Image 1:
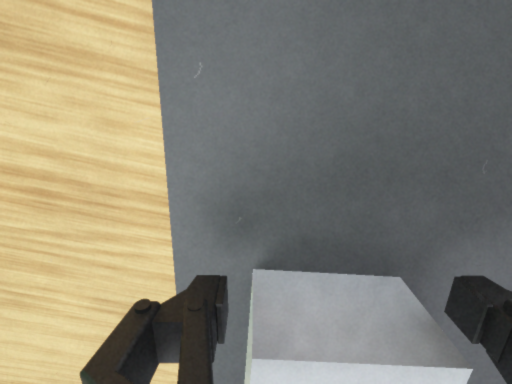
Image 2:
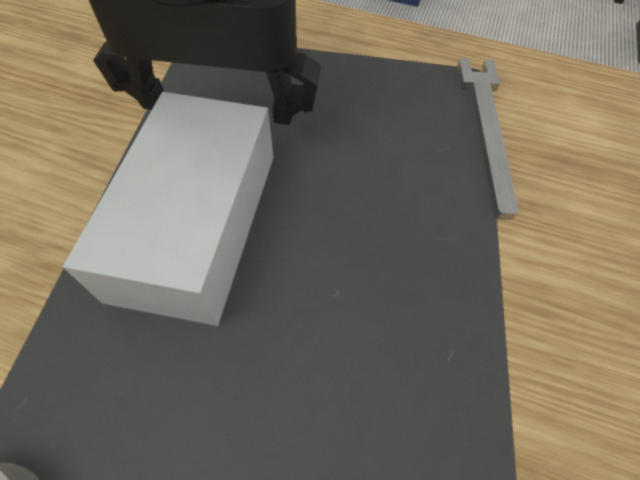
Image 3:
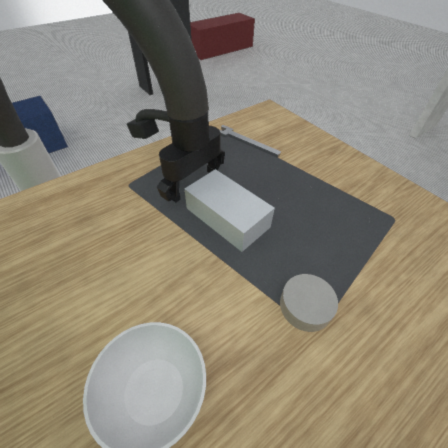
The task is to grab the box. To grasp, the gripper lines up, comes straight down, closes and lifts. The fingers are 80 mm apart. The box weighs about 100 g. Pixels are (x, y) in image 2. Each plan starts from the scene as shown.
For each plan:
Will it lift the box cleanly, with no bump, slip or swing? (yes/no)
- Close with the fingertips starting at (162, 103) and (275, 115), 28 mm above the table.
no
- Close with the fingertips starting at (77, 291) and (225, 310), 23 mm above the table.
yes
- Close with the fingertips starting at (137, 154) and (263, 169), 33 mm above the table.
yes
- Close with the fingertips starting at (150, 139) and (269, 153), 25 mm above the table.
yes
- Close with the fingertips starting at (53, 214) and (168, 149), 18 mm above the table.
no
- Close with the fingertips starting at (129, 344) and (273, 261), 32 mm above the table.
no
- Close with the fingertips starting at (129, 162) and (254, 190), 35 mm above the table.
yes
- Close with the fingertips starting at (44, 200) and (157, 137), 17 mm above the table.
no
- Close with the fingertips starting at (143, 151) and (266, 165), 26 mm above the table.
yes
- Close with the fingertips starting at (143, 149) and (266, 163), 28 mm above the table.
yes
